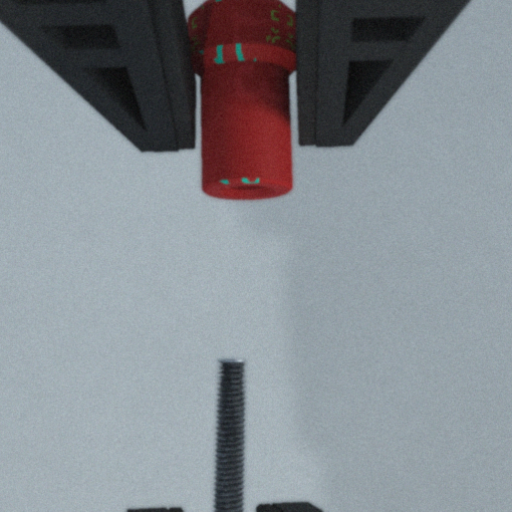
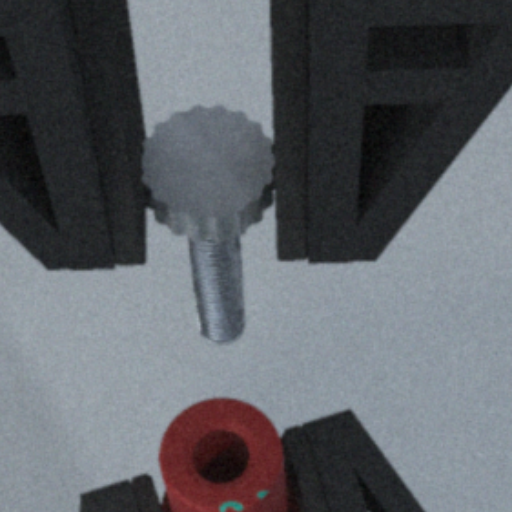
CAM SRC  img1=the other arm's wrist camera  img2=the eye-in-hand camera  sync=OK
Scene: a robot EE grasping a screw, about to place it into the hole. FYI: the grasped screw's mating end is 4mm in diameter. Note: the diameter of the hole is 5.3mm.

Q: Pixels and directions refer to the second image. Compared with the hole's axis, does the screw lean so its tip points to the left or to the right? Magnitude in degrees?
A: 2 degrees left
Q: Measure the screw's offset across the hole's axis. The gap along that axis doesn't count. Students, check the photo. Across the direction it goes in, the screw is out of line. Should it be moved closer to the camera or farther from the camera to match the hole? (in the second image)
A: Closer
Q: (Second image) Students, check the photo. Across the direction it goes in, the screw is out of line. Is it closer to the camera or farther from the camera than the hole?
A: Farther
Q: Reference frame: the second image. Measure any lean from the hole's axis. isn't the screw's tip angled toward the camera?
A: yes
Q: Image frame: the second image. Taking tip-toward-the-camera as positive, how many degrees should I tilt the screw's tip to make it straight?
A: -5 degrees
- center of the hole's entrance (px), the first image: (247,191)
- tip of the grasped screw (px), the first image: (232,359)
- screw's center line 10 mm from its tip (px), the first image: (230,441)
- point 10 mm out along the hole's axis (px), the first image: (249,271)
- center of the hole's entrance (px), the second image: (220,453)
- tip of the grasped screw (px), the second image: (221,325)
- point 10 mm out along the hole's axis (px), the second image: (212,412)
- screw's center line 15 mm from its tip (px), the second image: (213,223)
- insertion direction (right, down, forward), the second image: [0.03, 0.36, 0.93]
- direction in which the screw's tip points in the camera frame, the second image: [0.00, 0.44, 0.90]
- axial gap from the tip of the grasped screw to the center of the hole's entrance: 20.4 mm
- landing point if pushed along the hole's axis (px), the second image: (236,418)
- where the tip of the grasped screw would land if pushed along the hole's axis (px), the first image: (228,196)
